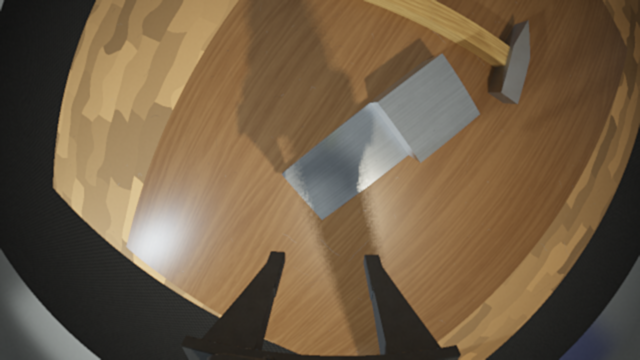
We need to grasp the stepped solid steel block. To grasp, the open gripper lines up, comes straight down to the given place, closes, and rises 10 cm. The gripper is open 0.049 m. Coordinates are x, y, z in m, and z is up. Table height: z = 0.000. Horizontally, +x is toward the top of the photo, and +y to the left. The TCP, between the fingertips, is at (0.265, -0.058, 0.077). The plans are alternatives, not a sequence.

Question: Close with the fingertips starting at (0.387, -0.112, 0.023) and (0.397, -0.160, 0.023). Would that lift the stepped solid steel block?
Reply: No

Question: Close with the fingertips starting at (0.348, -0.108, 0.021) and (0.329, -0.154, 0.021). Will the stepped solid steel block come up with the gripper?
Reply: No

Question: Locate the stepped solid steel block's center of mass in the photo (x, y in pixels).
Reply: (402, 122)

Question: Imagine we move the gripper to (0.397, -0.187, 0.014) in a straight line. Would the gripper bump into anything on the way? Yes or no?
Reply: Yes

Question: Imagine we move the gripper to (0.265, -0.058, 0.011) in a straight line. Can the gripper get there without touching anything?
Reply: Yes.
